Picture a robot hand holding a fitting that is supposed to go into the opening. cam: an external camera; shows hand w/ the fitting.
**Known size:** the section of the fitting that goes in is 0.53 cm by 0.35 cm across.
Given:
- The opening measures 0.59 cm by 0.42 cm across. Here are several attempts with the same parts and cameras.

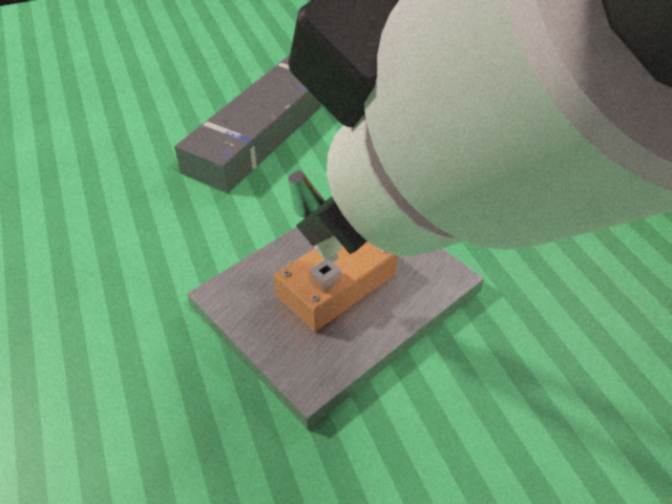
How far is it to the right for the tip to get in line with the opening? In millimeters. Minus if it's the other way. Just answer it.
-4.8

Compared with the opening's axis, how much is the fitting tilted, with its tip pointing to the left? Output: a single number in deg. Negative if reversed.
-15.3
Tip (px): (333,259)
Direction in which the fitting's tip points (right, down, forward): [0.27, 0.59, 0.76]

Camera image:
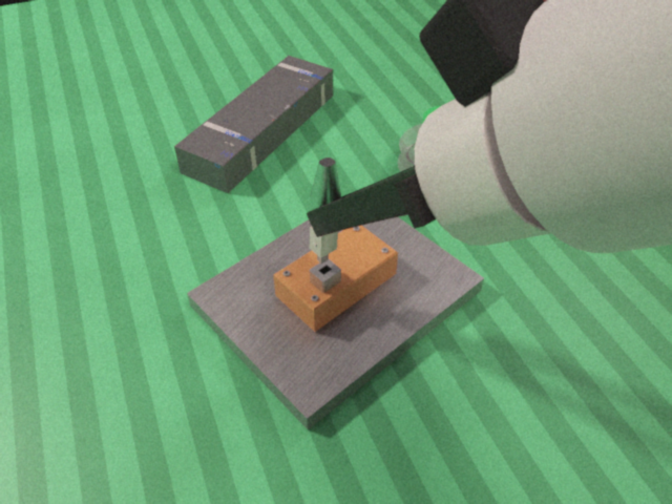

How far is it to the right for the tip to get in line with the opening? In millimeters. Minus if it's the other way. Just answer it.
+1.2

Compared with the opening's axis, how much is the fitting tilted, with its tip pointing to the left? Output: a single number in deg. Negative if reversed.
+2.9
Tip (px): (322,260)
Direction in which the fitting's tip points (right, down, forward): [-0.04, 0.73, 0.68]

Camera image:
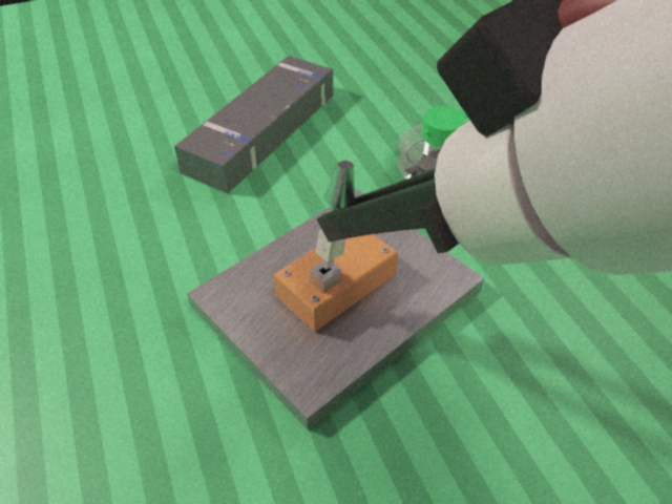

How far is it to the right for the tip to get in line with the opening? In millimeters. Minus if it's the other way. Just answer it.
-1.1

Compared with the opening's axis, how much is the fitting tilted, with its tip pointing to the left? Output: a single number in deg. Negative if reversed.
+8.6
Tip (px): (327,265)
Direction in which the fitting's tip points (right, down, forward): [-0.14, 0.75, 0.64]

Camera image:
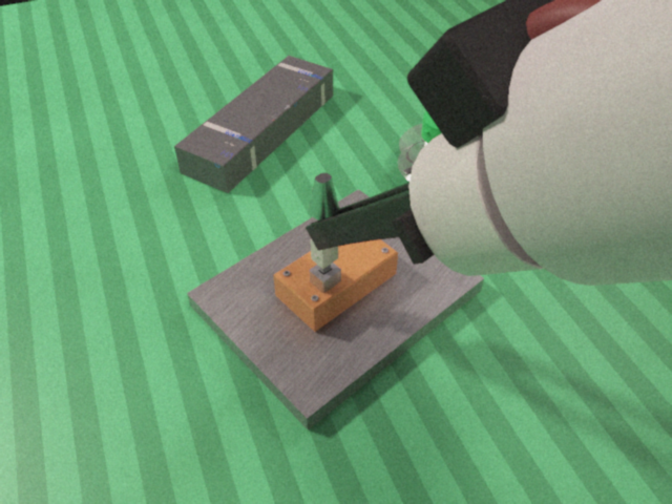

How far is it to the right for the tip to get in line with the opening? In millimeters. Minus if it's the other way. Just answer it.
0.0

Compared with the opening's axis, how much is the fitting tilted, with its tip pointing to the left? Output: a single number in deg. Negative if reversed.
0.0
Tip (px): (325,269)
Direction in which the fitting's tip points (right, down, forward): [0.01, 0.69, 0.72]

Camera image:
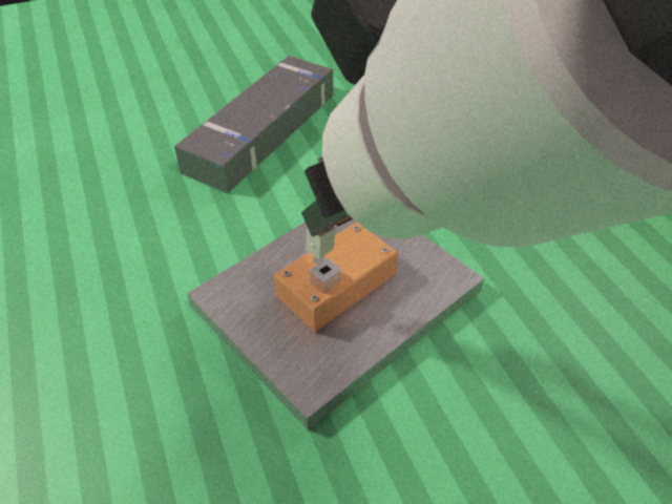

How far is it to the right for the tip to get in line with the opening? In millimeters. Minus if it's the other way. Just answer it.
+3.3

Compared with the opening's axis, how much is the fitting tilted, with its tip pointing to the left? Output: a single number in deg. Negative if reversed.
+4.4
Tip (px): (318,261)
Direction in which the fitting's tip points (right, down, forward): [-0.07, 0.74, 0.67]

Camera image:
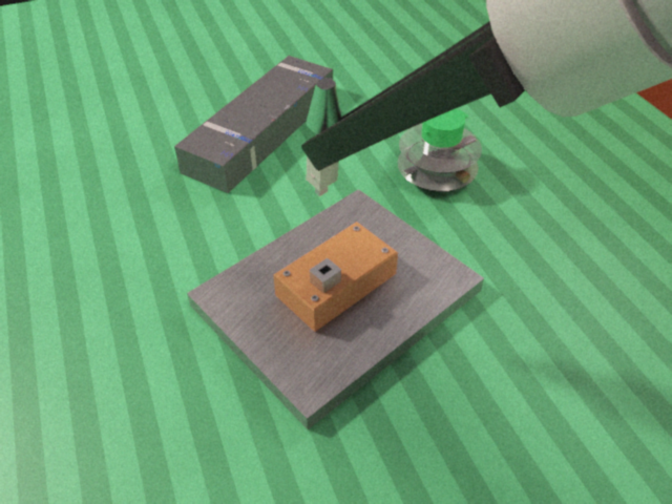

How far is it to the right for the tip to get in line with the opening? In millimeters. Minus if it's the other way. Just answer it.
+1.0

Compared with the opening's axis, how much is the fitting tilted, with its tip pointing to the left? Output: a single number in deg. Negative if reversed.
+2.6
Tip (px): (321,192)
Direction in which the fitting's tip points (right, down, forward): [-0.04, 0.60, 0.80]

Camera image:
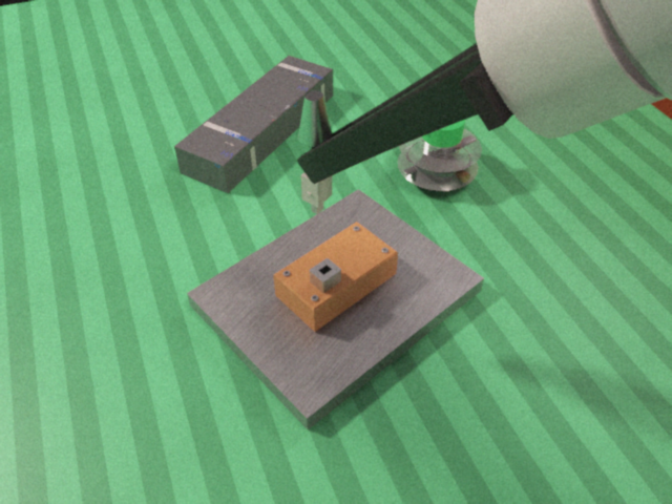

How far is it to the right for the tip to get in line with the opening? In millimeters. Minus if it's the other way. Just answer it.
+3.0

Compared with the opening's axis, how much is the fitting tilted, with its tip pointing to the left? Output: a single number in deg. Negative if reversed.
0.0
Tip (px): (317,210)
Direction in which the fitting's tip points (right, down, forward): [0.01, 0.69, 0.72]

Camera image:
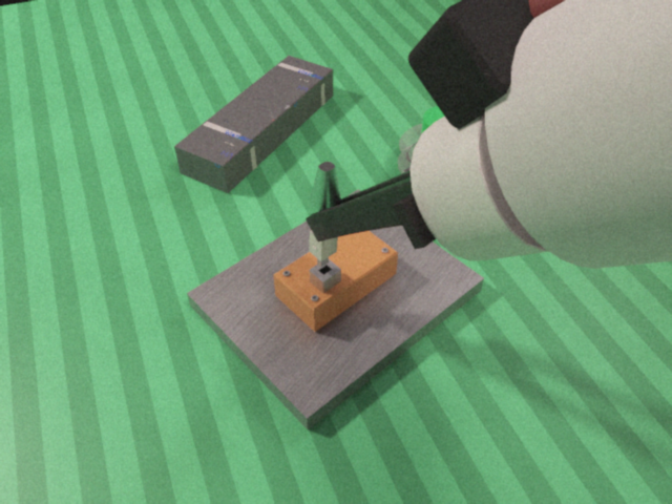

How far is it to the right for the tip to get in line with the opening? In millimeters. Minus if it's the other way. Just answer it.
+1.3

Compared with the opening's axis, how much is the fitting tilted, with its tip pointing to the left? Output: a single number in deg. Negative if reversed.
+2.7
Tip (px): (322,263)
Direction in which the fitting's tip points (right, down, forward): [-0.04, 0.72, 0.70]
